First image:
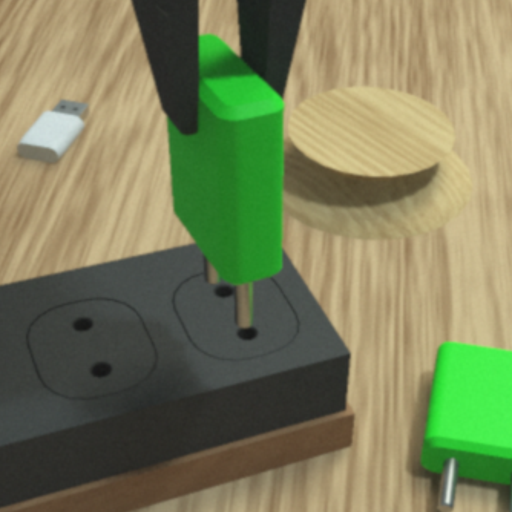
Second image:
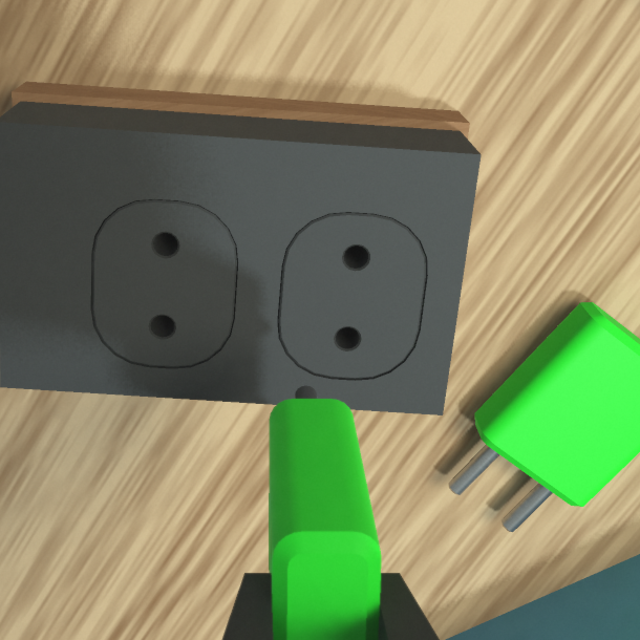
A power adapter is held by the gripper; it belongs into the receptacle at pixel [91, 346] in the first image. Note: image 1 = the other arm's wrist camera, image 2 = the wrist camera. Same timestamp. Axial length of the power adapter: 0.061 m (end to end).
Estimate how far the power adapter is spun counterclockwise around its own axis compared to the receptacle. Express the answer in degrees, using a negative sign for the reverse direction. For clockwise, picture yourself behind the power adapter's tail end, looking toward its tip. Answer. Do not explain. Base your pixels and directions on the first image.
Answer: 4

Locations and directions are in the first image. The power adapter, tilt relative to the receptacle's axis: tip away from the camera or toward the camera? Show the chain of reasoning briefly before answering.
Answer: If it were straight, the power adapter would be seen about 50° from end-on
It's seen about 52° from end-on
Its tail end leans 52 - 50 = 2° away from the camera, so its tip points toward the camera
Answer: toward

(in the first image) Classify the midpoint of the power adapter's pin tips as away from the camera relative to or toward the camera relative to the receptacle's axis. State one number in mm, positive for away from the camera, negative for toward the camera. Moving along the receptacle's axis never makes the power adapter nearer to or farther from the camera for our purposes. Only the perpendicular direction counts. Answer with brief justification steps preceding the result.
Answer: The first image: tip at [228, 301], receptacle at [91, 346]
The second image: tip at [305, 437], receptacle at [163, 286]
Let g be the gap along the axis, d the offset away from the first image's camera, and s the offset to the right in the first image
s ≈ 35.5 mm
In the first image it looks 6.6 mm out along the axis: 0.74 g + 0.67 d - 0.06 s = 6.6
In the second image it looks 22.1 mm out along the axis: 0.38 g - 0.92 d + 0.03 s = 22.1
Solving: g = 23.7 mm, d = -13.1 mm
Answer: -13.1

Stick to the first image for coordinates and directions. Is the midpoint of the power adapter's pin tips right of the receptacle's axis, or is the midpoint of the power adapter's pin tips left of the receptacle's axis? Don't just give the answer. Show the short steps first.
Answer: Tip at [228, 301], receptacle at [91, 346]
Gap along the axis ≈ 23.2 mm
Pushed straight in, it lands at [229, 369]
Its miss has a component of 135.6 px right
Scale that way ≈ 3.82 px/mm
Offset = 135.6 / 3.82 = 35.5 mm
Answer: right
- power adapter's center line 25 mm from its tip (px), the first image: [225, 216]
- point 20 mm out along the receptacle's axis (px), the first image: [82, 288]
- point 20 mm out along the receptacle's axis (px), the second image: [153, 324]
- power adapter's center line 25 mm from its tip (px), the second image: [311, 507]
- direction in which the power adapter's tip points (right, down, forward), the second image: [0.00, -0.29, 0.96]
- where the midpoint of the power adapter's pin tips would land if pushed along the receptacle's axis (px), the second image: [300, 383]

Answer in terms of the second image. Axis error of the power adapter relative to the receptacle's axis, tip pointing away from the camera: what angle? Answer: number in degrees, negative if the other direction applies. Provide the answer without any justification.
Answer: 2
